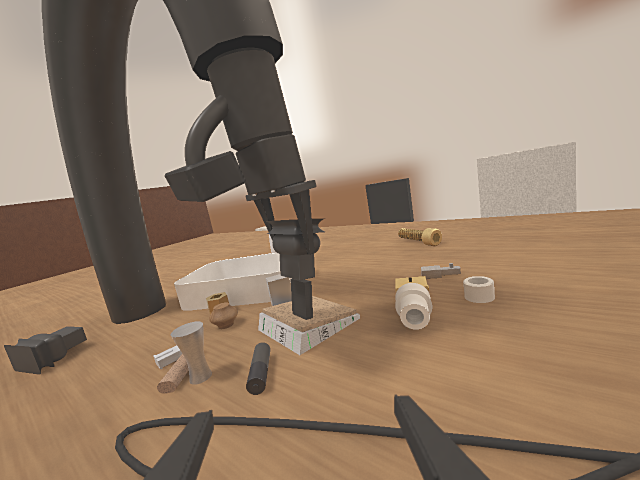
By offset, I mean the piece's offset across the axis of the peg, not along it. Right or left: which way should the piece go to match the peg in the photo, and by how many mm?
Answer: Right, 3.1 mm
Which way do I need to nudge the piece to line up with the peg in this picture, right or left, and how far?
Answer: Right, 3.1 mm
